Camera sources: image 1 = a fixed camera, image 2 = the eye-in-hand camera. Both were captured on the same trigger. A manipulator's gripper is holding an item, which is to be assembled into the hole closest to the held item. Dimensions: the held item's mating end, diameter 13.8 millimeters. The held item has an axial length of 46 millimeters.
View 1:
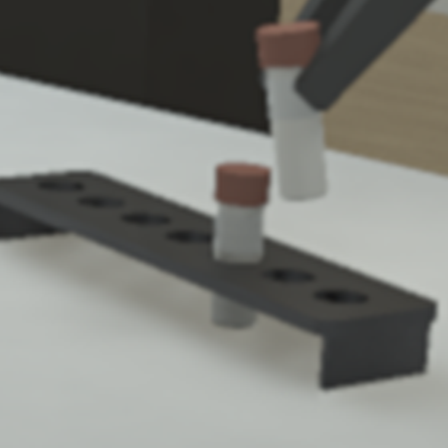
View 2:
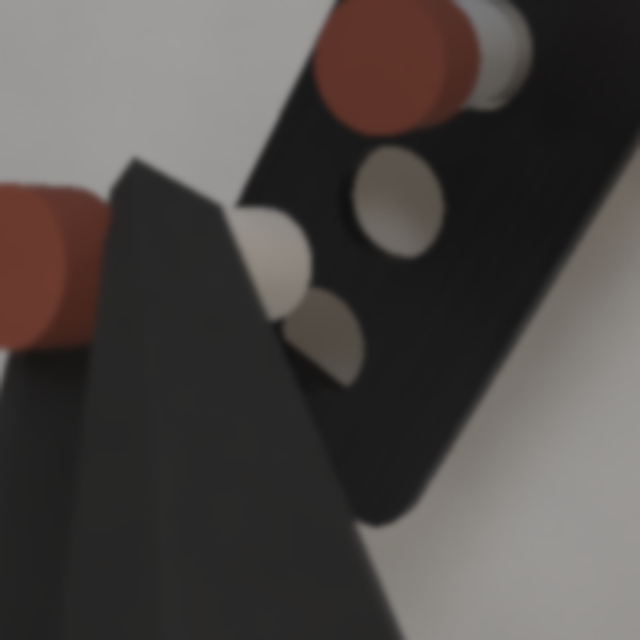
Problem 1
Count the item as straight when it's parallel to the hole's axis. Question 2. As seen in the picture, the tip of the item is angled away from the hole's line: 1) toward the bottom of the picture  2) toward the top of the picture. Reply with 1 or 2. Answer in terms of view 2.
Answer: 1
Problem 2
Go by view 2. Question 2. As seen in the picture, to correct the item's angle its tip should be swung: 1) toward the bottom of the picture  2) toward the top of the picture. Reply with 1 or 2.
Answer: 2
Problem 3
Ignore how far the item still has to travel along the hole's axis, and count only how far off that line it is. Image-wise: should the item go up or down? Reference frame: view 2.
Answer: Up
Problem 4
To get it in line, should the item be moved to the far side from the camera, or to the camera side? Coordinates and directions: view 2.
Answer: To the camera side, 5 mm.
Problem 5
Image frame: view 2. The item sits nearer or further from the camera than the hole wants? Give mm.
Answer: Further, 5 mm.
